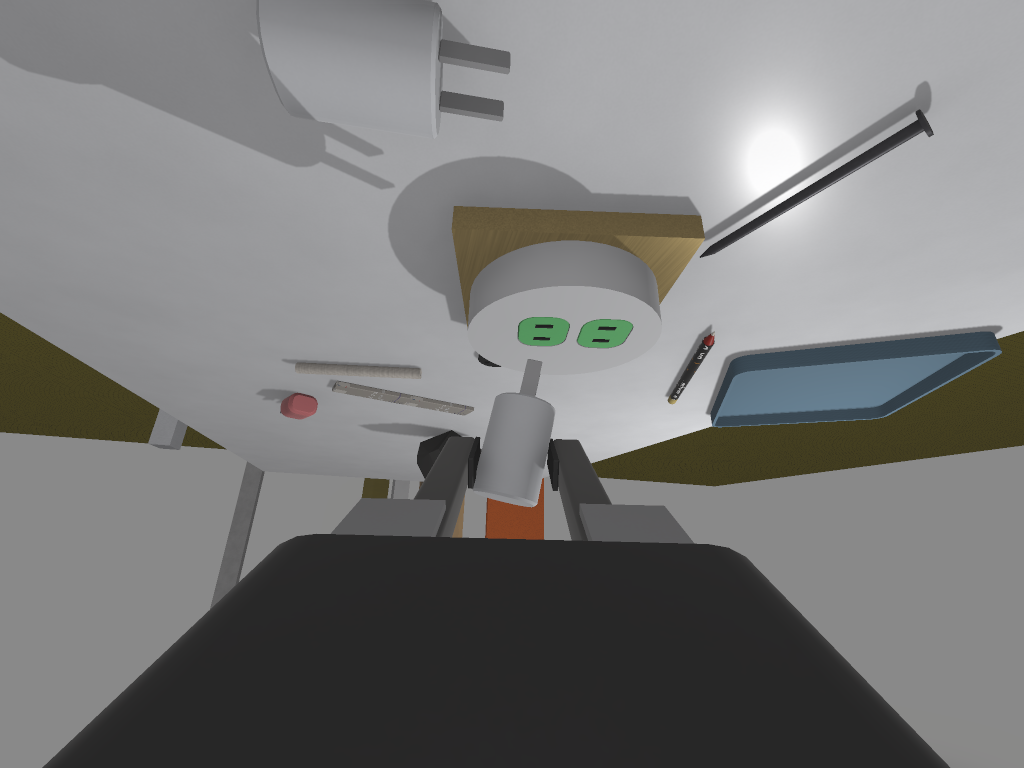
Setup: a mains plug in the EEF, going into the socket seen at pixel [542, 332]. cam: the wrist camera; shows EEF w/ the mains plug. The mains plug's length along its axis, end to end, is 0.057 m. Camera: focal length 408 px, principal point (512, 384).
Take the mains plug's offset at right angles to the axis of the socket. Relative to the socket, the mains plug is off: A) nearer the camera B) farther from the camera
A
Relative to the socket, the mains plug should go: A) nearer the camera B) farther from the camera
B
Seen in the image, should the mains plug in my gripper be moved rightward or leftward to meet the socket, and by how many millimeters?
Rightward, 3.8 mm
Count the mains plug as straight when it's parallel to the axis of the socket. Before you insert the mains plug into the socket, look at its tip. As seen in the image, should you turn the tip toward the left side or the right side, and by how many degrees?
The left side, 12 degrees
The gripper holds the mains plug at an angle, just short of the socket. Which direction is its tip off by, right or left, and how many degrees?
Right, 12 degrees
